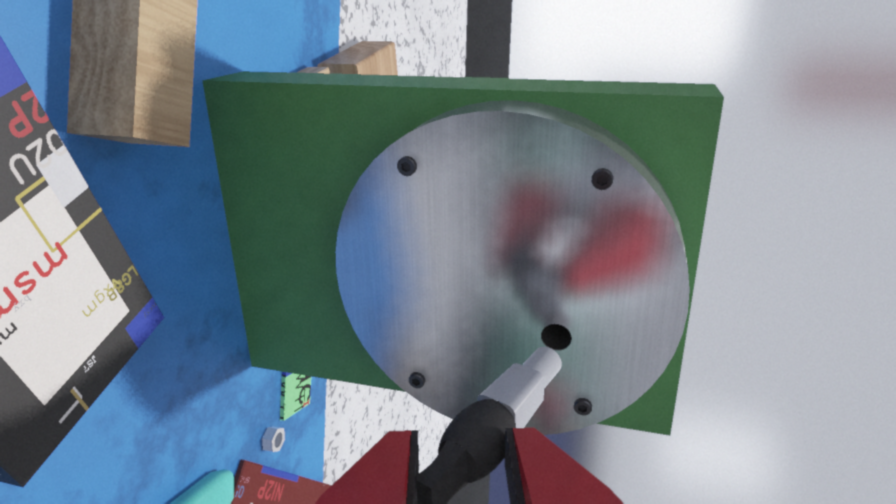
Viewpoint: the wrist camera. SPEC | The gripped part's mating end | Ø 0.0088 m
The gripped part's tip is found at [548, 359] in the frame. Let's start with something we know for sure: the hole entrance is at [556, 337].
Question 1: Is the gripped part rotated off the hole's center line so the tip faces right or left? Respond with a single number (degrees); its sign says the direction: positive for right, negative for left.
18
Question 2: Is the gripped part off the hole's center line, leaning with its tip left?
no
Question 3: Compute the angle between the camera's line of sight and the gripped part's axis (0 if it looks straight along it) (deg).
44 degrees
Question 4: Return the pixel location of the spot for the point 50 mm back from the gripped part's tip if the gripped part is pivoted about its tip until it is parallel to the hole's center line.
[516, 484]
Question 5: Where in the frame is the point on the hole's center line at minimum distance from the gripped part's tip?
[551, 355]
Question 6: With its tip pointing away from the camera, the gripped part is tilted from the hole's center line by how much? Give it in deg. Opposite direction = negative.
-7
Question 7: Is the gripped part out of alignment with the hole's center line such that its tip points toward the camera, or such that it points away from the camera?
toward
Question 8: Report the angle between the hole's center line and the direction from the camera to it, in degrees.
32 degrees
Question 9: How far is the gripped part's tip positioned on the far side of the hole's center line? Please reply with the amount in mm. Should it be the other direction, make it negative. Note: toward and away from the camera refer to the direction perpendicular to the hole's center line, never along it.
1.5
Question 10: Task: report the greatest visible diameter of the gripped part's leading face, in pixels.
29 px
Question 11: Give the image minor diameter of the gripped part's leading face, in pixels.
21 px
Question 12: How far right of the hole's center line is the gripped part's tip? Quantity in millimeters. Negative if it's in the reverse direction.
-0.7
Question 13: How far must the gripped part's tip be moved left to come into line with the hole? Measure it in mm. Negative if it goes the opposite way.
-0.7
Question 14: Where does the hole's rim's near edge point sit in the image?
[559, 324]
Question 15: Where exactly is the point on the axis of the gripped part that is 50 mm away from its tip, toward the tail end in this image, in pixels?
[449, 471]
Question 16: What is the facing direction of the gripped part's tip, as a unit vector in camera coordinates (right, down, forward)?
[0.57, -0.39, 0.73]
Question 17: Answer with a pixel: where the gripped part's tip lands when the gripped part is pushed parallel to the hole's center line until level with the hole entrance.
[552, 340]
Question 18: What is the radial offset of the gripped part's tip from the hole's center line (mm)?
1.7 mm
